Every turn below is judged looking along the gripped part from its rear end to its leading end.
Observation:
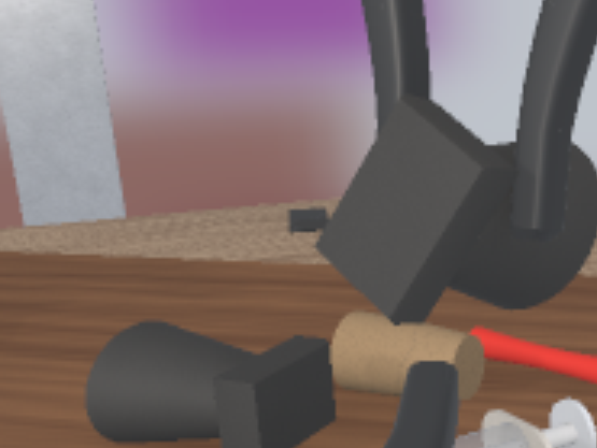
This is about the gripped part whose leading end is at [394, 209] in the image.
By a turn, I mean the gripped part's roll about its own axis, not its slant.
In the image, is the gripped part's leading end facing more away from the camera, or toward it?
toward

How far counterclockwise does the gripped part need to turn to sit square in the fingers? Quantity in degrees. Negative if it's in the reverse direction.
-31.1
